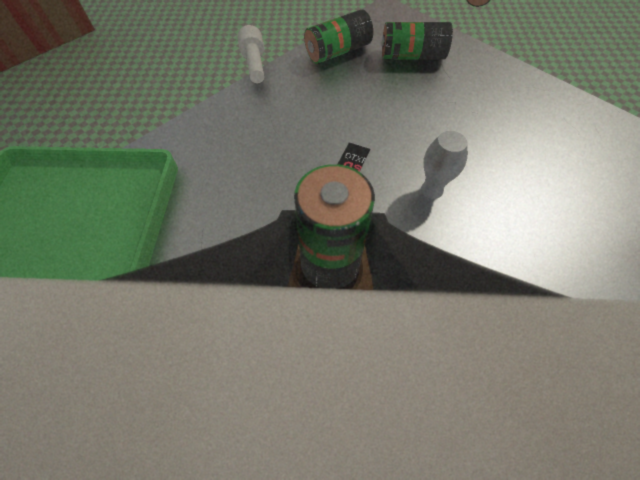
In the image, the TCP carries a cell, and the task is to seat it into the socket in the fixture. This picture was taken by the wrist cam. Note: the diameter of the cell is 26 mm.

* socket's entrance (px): (327,267)
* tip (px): (330,262)
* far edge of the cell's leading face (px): (330,236)
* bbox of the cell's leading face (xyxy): [301, 236, 359, 289]
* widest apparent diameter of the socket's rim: 64 px
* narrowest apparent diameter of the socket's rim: 58 px
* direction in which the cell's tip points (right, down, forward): [0.00, 0.49, 0.87]
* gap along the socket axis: 3 mm
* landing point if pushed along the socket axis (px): (330,265)
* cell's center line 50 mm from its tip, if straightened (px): (332,193)
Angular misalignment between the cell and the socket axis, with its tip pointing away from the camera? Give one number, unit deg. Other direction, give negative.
1
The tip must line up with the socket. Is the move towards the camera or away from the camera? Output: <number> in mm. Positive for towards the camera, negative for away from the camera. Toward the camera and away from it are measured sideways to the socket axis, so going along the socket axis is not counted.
1
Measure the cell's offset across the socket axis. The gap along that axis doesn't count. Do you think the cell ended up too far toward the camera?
No
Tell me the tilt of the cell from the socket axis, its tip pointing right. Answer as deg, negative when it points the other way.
-1
